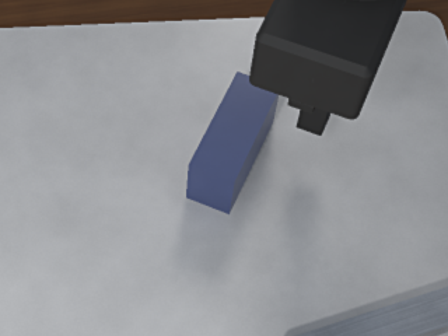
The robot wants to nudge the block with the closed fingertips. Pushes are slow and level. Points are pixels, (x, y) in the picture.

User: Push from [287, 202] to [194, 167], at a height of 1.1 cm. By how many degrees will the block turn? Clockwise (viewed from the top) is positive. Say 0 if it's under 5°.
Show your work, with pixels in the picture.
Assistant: In the picture, it goes mostly left.
The center of mass is at [233, 142]. Projected to the push's height, it's at [232, 149].
The push's line passes below the center of mass.
Pushing left, below the center of mass, turns it clockwise.
Answer: 46
